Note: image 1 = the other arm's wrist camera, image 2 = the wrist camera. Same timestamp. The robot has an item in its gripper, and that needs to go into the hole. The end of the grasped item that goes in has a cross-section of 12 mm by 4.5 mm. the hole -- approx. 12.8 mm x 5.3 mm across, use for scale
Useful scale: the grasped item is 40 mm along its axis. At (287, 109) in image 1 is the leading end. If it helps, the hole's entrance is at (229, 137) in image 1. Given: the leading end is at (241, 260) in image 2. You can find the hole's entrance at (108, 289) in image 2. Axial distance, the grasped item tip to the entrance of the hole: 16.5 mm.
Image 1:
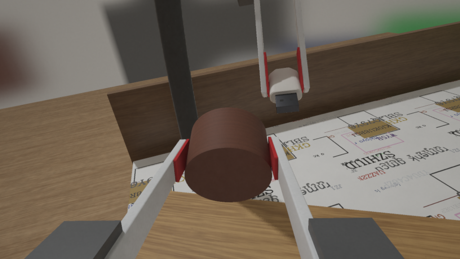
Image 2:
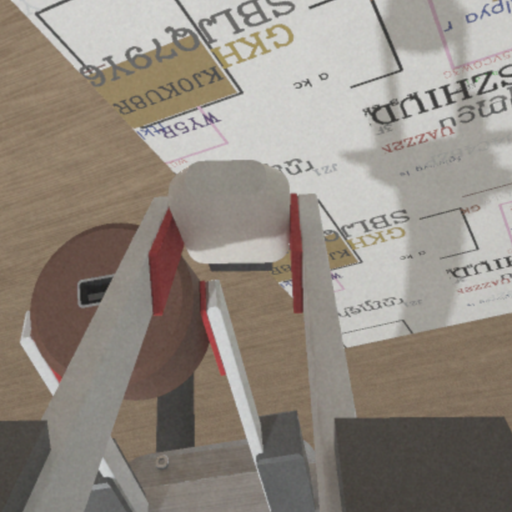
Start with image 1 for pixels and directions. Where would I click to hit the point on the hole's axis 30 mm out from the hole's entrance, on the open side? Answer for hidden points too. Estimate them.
(229, 102)
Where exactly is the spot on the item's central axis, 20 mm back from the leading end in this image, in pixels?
(284, 89)
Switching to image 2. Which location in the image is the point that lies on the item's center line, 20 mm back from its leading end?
(235, 225)
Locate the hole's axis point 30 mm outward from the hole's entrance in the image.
(58, 249)
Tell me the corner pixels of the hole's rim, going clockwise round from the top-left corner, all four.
(79, 282), (135, 272), (137, 296), (80, 305)
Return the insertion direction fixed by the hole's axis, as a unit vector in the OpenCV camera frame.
[0.12, 0.38, 0.92]
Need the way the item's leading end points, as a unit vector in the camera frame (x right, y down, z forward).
[0.05, 0.40, 0.92]
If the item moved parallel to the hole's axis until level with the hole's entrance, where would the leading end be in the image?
(252, 281)
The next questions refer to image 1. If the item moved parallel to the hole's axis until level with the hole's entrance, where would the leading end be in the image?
(292, 130)
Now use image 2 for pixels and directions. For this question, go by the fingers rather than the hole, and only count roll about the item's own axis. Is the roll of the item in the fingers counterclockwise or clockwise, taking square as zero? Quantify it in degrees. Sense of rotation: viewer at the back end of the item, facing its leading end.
0°
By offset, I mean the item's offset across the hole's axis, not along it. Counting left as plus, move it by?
32 mm
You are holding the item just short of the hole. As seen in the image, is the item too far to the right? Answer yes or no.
Yes
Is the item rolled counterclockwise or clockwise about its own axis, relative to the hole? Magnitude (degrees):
8° clockwise
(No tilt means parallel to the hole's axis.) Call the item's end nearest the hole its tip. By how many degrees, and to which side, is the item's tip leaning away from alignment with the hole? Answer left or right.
4 degrees, left
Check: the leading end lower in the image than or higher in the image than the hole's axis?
Higher
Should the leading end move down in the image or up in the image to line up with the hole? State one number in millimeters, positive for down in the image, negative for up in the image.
1
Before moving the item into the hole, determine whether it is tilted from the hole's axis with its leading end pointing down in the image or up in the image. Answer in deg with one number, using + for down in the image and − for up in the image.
1
